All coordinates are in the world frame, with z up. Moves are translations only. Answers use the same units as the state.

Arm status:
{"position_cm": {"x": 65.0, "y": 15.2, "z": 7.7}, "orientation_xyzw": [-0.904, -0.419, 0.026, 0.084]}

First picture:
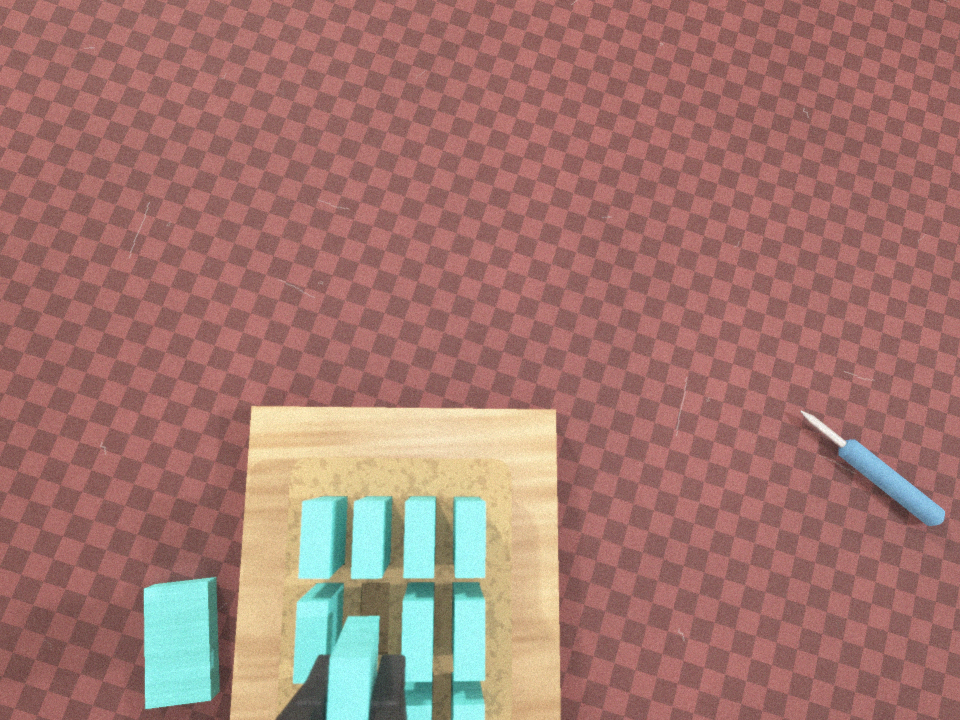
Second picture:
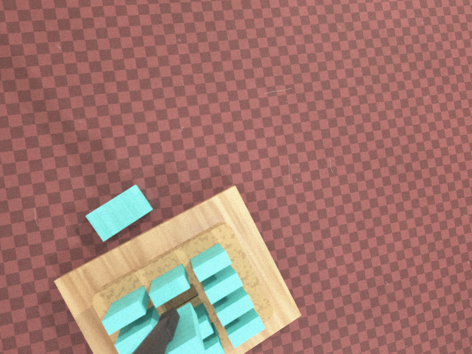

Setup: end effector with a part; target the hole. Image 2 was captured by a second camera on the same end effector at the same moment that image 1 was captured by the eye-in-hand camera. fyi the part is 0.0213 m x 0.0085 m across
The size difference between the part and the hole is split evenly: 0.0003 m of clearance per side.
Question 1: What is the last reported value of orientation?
[-0.904, -0.419, 0.026, 0.084]
